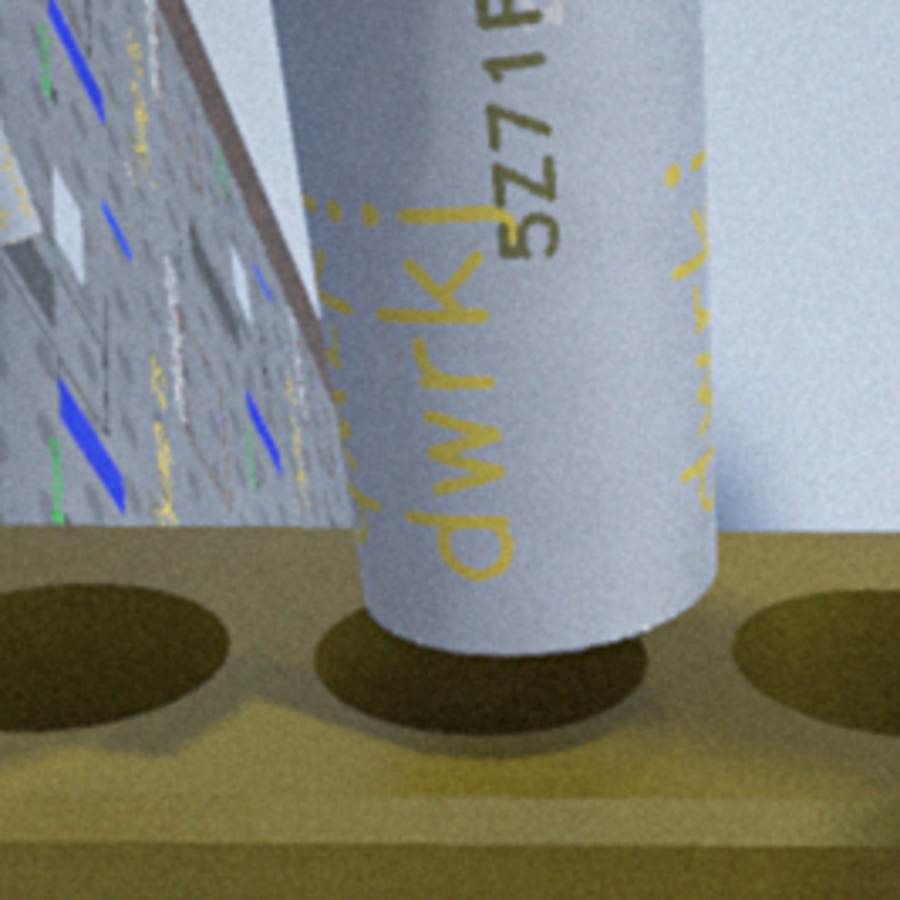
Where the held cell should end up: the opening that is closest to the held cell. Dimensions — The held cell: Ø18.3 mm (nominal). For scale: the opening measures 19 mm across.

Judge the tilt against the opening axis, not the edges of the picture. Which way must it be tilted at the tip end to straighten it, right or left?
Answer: left

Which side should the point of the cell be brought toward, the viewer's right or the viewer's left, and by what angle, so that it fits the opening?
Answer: The viewer's left, 6°

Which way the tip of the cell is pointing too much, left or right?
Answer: It points too much to the right.

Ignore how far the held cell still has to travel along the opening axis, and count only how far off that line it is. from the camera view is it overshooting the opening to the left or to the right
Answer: to the right

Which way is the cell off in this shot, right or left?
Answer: It's off to the right.

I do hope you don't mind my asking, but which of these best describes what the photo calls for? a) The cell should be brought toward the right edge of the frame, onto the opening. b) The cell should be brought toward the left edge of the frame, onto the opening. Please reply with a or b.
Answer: b

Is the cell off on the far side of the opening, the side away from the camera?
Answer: No

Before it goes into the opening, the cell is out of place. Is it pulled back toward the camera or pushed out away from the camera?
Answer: Pulled back

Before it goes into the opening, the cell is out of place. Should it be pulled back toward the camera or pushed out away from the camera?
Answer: Pushed out
